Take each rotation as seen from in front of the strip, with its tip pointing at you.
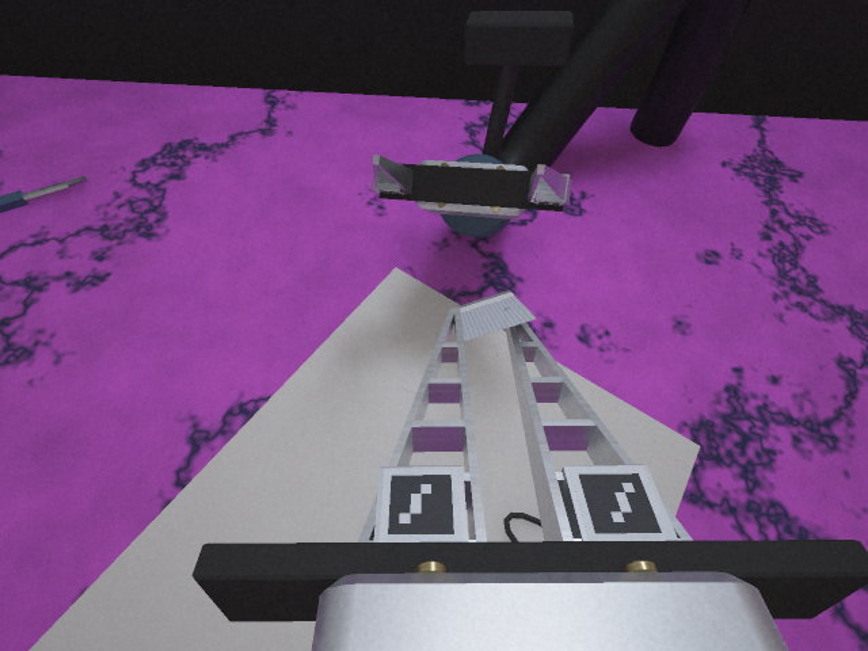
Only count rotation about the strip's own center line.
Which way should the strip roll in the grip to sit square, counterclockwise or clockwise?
Counterclockwise
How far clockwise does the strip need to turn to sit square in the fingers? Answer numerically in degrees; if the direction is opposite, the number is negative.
-18
